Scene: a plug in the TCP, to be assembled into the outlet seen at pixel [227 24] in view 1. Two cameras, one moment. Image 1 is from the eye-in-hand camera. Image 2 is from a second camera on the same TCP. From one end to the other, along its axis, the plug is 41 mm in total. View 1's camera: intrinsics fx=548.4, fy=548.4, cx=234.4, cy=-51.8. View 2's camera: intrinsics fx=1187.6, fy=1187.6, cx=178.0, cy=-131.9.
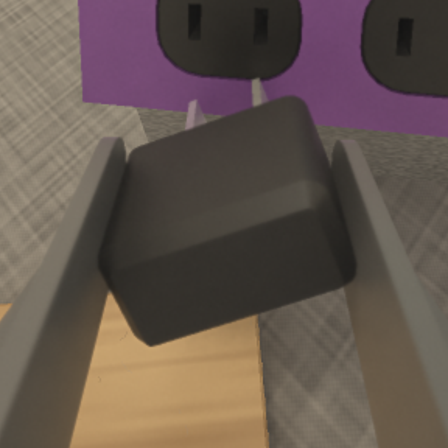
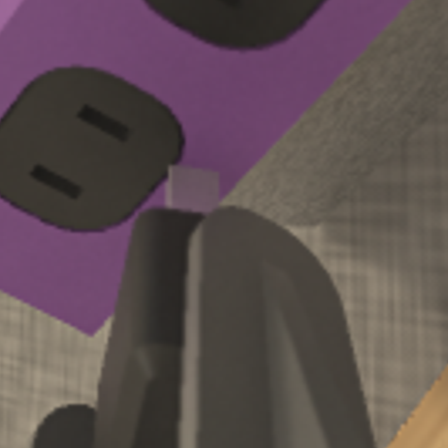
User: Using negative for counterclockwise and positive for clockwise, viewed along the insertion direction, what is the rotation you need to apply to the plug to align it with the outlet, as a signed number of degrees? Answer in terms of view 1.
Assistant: +22°
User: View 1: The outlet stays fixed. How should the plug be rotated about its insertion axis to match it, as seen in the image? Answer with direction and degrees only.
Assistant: clockwise 22 degrees
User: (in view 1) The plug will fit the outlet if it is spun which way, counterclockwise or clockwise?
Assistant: clockwise
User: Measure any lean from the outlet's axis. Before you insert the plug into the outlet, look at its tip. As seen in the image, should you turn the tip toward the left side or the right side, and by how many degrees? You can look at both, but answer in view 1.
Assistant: The right side, 9 degrees
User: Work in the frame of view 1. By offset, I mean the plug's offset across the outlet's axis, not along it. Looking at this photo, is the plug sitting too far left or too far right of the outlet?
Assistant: It's sitting too far right.
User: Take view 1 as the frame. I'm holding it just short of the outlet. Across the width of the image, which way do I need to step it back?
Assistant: To the left.
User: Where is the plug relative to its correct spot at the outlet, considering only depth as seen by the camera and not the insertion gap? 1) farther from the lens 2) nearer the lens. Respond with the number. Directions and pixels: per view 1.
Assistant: 1
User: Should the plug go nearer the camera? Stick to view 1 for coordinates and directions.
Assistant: Yes
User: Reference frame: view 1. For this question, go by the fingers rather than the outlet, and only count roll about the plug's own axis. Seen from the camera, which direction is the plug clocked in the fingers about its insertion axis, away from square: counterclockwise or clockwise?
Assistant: counterclockwise
